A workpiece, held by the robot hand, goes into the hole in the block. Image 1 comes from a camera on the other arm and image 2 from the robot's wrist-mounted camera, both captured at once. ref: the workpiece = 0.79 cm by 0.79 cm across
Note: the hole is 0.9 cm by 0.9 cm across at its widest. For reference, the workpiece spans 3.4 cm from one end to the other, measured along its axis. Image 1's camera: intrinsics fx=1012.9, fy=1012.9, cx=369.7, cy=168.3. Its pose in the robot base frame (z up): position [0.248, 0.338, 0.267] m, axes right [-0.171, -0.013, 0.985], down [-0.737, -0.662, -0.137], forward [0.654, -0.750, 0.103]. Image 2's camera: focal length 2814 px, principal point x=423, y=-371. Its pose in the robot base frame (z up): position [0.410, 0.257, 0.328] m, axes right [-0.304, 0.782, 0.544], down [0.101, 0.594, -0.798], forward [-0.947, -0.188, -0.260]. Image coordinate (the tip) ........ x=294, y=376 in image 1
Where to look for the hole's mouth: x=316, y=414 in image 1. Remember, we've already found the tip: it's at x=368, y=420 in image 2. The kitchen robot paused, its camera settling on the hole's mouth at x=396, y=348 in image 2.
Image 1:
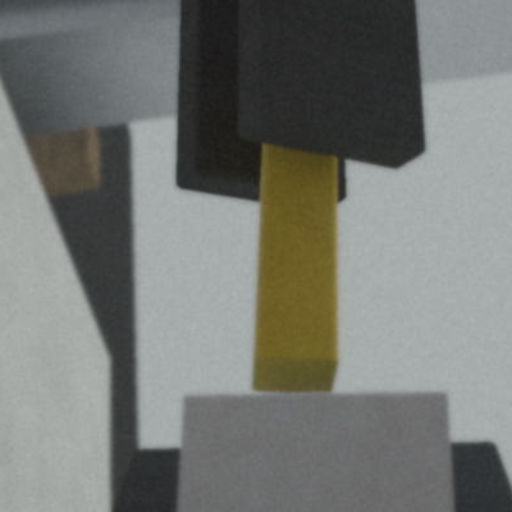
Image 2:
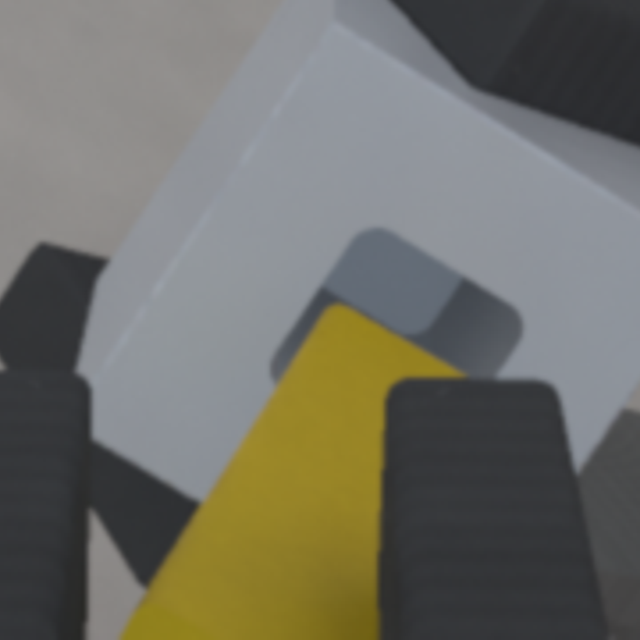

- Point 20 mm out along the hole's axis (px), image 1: x=316, y=216
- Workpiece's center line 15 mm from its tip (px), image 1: x=296, y=242
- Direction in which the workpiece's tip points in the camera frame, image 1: [0.03, 0.81, -0.59]
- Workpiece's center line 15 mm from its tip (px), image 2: x=304, y=544
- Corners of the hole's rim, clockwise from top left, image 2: x=367, y=216, x=535, y=319, x=425, y=478, x=258, y=377
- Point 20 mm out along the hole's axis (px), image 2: x=406, y=563
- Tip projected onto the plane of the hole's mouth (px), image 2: x=367, y=384
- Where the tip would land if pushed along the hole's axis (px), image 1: x=293, y=415

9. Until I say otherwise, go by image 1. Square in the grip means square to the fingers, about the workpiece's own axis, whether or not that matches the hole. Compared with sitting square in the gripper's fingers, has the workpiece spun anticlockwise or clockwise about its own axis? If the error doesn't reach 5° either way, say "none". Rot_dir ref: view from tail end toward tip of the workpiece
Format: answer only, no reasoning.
Clockwise

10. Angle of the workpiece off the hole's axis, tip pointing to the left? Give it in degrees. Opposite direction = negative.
0

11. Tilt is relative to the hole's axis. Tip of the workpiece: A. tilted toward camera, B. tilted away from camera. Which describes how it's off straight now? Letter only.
A

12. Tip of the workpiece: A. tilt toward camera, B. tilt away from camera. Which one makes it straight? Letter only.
B

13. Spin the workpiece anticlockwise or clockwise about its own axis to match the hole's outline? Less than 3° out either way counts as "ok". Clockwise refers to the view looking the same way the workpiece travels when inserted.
Clockwise

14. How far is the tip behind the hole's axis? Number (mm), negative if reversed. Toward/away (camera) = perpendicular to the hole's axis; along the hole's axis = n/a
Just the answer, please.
0
